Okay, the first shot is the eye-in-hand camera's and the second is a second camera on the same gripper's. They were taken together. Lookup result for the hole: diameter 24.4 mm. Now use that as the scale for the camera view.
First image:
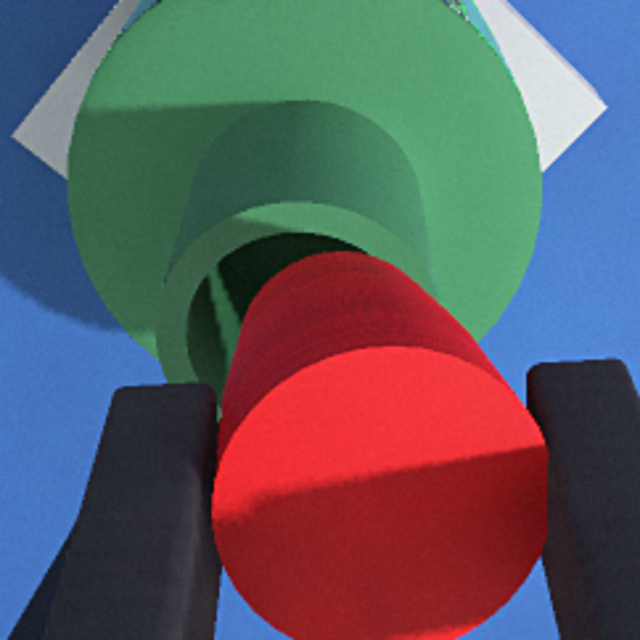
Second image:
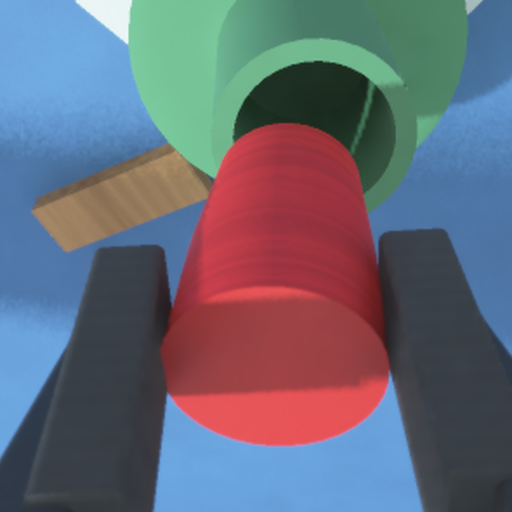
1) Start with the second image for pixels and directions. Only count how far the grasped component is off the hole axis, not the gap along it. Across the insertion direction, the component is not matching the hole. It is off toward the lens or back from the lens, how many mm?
Back from the lens, 2 mm.
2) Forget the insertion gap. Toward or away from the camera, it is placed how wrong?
Too far away from the camera
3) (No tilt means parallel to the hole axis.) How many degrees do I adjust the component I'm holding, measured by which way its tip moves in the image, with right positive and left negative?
-6.1°
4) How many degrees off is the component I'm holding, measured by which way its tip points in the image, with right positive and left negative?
6.1°
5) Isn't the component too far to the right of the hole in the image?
No
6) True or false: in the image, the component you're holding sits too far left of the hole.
True
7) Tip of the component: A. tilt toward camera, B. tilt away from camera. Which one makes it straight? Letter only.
B
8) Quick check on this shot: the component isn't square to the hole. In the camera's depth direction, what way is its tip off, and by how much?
Toward the camera, 6.6°
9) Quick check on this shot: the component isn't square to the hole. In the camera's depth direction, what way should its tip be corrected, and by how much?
Away from the camera, 6.6°
